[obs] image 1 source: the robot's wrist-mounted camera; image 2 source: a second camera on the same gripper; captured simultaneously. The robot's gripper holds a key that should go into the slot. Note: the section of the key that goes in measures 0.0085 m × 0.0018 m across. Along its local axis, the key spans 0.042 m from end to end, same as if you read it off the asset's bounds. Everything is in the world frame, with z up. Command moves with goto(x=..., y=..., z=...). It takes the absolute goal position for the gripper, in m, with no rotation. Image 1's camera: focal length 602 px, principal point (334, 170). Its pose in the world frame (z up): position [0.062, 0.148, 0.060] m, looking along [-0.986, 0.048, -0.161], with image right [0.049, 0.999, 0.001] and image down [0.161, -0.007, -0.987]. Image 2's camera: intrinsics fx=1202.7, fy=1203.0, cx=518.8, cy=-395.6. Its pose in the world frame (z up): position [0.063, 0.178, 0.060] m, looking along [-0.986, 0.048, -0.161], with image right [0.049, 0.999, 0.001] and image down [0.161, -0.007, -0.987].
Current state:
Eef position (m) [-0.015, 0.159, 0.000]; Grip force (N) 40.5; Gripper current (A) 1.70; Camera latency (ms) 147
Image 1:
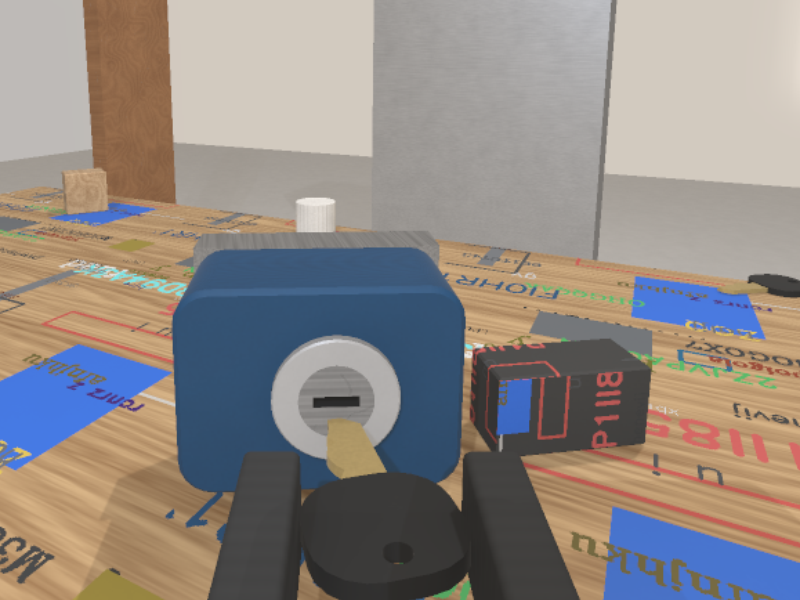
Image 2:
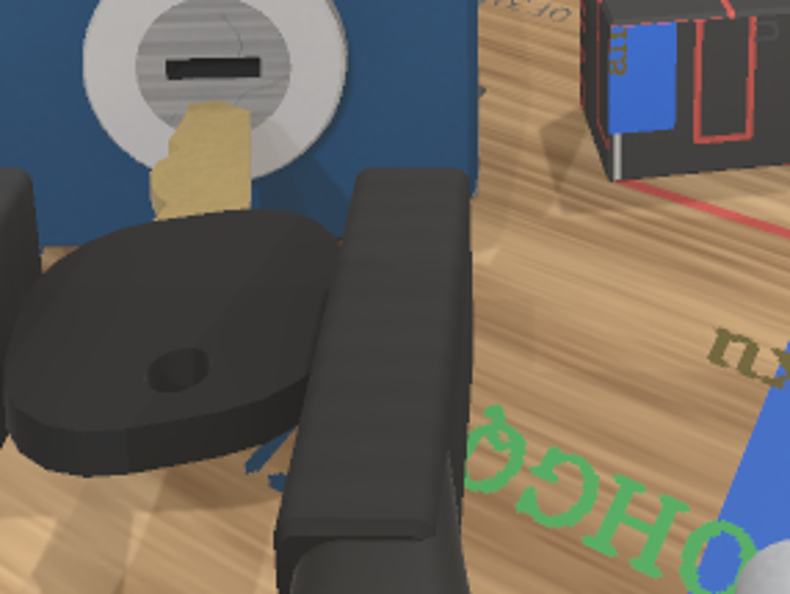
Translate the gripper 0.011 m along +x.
goto(x=-0.004, y=0.159, z=0.000)

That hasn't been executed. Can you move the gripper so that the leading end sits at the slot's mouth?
goto(x=-0.017, y=0.160, z=0.003)
